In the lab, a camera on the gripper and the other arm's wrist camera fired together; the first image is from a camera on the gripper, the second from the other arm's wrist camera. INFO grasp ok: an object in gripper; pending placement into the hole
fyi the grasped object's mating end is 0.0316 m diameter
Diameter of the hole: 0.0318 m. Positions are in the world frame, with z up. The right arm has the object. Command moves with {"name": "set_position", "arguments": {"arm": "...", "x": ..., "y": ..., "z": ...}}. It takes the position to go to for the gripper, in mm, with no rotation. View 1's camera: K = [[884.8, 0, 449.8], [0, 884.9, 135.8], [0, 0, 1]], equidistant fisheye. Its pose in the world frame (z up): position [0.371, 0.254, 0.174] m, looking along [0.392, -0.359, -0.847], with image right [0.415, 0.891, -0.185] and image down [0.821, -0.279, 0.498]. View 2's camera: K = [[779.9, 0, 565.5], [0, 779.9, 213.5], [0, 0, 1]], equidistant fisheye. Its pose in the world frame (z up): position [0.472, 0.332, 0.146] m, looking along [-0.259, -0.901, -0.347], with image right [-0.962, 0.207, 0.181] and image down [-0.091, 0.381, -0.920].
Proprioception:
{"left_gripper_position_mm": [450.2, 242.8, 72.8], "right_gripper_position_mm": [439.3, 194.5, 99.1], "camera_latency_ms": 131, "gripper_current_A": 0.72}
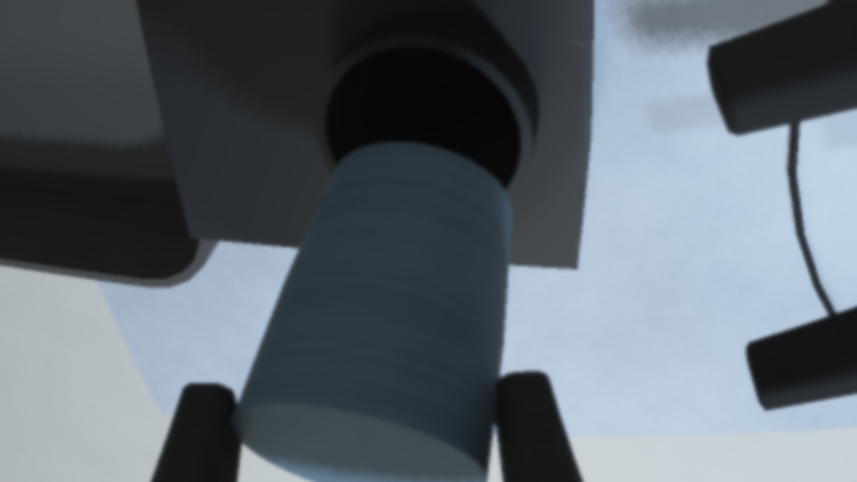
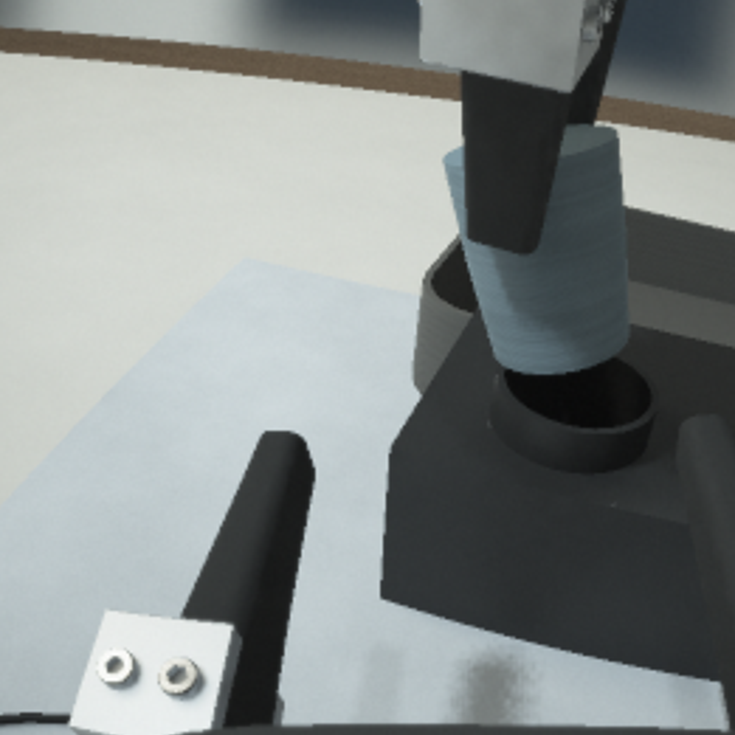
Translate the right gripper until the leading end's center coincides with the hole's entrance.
{"name": "set_position", "arguments": {"arm": "right", "x": 433.7, "y": 194.9, "z": 89.1}}
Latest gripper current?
0.72 A
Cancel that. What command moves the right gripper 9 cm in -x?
{"name": "set_position", "arguments": {"arm": "right", "x": 349.3, "y": 194.5, "z": 99.1}}
